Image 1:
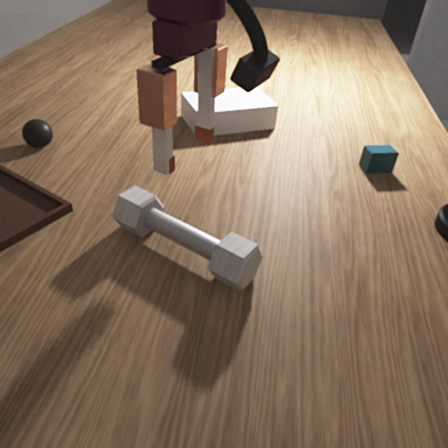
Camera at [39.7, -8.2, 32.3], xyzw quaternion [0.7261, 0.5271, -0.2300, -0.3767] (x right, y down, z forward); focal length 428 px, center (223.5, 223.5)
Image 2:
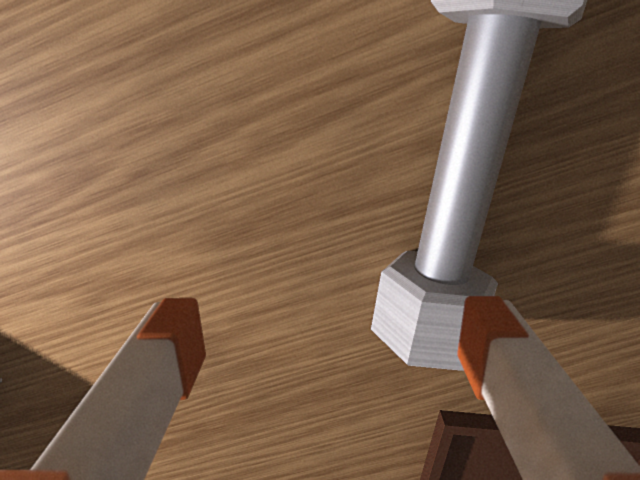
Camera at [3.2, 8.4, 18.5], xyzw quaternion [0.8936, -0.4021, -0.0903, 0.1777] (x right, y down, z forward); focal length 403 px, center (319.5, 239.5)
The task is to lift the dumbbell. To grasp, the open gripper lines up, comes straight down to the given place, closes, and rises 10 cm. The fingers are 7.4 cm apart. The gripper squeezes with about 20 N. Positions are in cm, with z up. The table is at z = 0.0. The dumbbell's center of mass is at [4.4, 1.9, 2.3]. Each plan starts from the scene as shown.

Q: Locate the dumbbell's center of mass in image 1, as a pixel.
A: [184, 235]

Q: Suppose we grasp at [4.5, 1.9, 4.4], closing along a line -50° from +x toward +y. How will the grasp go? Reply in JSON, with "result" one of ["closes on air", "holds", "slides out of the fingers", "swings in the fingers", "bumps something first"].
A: {"result": "closes on air"}

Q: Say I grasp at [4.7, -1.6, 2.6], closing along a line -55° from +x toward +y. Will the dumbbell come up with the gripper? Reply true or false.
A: false
